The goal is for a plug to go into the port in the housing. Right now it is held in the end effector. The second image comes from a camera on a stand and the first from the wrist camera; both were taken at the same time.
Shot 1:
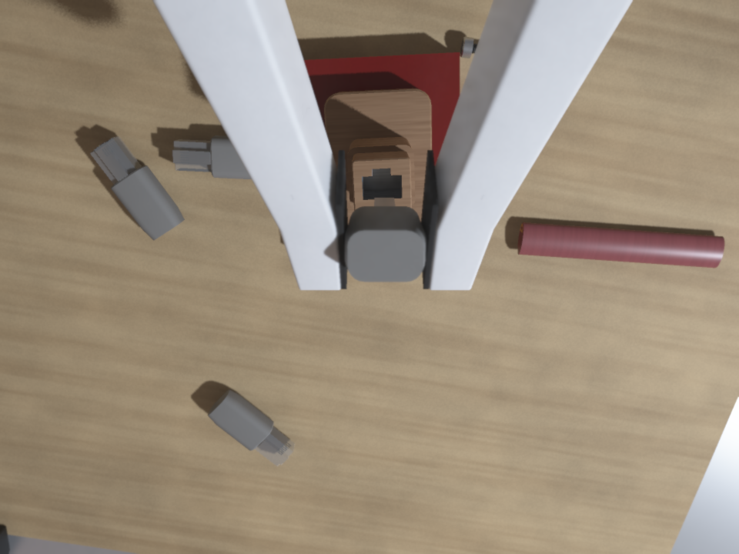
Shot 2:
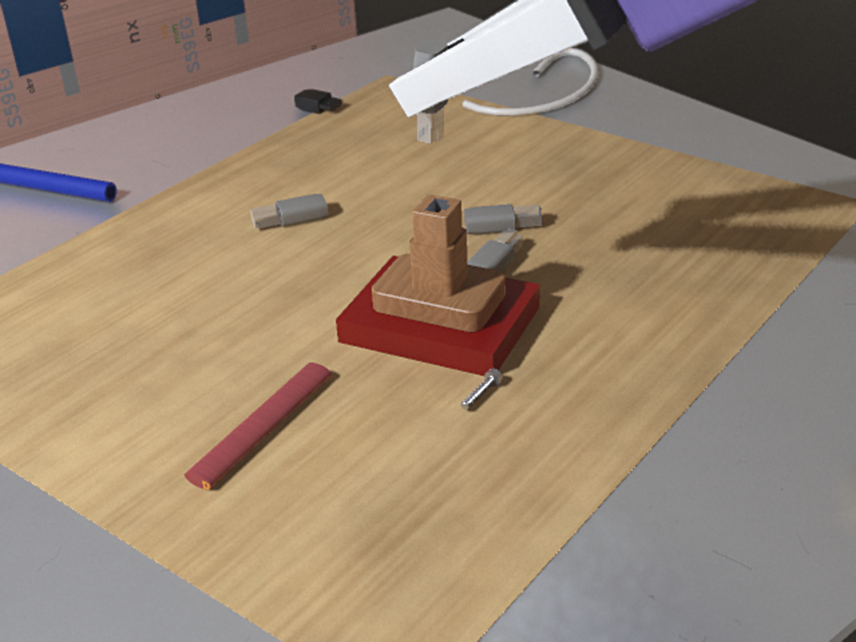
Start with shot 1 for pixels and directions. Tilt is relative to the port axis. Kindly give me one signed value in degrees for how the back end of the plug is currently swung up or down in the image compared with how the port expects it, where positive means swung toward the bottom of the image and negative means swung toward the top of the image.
-3°

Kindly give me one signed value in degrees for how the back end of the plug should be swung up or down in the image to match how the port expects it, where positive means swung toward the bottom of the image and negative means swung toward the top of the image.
+3°

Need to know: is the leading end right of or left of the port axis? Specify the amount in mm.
0.1 mm right

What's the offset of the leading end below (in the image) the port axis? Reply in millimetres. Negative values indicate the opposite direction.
1.9

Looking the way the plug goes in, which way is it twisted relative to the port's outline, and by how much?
Clockwise, 3°

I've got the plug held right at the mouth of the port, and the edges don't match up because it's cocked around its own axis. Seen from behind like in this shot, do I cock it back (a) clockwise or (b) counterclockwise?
b
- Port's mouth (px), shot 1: [382, 187]
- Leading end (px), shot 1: [384, 218]
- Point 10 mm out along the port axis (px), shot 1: [382, 193]
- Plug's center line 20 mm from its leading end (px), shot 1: [384, 234]
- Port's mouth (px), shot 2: [436, 205]
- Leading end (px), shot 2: [429, 137]
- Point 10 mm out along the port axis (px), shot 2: [436, 185]
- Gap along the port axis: 33.6 mm
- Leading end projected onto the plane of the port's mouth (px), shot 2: [433, 204]
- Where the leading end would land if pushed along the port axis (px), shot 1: [382, 193]

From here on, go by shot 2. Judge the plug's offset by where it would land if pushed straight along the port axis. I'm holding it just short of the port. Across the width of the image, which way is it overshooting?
To the left.

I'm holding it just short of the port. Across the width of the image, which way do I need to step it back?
To the right.

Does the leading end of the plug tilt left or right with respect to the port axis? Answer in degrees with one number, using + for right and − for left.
-3
